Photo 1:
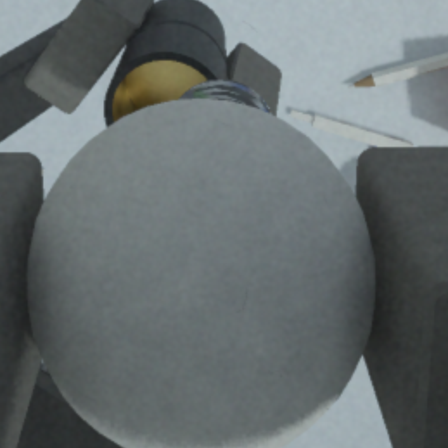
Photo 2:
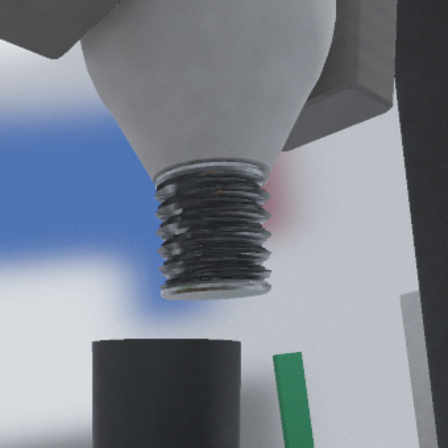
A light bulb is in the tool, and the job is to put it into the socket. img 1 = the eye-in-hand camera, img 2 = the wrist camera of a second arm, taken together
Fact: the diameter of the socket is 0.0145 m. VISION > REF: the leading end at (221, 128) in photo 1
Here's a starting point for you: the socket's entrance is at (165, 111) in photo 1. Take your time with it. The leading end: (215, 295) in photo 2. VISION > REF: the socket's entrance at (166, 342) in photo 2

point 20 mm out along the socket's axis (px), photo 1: (152, 178)
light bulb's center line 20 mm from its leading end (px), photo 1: (210, 205)
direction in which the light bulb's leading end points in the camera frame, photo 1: [0.09, -0.26, 0.96]
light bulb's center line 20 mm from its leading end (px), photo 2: (208, 125)
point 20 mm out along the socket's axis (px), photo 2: (166, 164)
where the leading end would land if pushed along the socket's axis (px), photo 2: (215, 344)
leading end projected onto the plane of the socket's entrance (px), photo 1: (221, 111)
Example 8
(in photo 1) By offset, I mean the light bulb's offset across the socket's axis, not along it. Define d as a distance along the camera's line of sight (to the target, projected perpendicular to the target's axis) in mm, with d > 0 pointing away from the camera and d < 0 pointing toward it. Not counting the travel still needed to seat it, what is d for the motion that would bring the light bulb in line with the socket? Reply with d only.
0.7
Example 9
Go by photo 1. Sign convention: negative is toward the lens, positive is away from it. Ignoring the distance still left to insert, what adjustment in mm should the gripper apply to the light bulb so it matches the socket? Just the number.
0.7
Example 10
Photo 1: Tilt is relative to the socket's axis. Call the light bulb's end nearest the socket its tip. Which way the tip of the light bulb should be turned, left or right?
It should be turned to the left.
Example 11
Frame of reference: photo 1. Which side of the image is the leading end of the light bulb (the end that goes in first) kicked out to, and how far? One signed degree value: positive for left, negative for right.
-3°
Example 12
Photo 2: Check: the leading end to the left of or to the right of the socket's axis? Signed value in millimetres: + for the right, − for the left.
5.8
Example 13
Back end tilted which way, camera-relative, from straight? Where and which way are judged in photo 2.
Toward the camera.
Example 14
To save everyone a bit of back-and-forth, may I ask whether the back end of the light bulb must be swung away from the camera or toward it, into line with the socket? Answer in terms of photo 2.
Away
